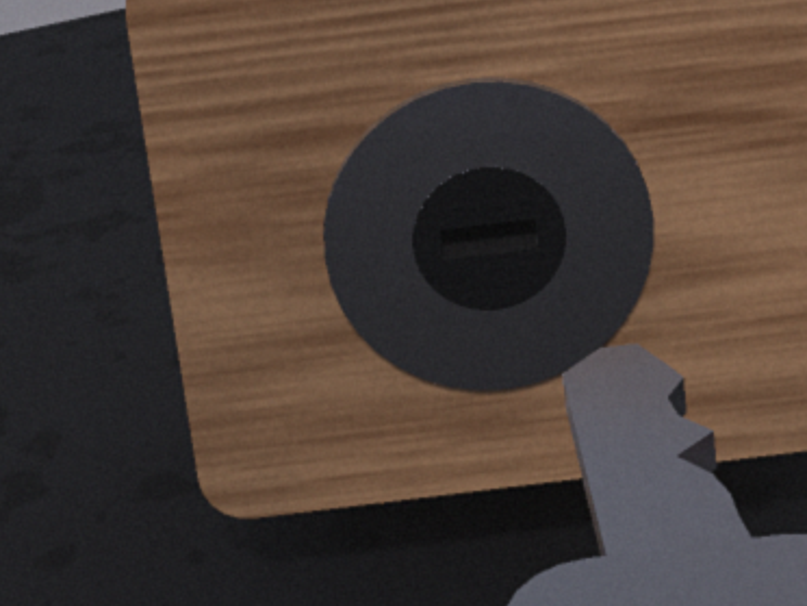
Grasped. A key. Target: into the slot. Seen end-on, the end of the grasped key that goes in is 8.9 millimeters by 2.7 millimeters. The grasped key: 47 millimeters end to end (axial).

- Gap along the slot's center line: 41.3 mm
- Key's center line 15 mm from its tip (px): (656, 479)
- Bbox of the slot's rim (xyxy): [439, 218, 538, 259]
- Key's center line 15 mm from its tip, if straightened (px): (656, 479)

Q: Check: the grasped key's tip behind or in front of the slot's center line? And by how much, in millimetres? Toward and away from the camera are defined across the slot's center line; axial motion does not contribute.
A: 7.6 mm in front

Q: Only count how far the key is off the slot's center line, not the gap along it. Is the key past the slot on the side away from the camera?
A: No

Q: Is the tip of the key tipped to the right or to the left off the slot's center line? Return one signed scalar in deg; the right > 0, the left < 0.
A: 0
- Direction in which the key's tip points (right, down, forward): [-0.03, -0.22, 0.98]
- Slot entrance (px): (489, 239)

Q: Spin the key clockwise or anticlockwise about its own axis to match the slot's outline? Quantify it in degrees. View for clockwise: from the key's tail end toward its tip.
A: 0°
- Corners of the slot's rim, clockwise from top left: (439, 230), (535, 218), (538, 248), (443, 259)
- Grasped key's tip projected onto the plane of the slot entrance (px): (552, 147)
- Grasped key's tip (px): (619, 362)
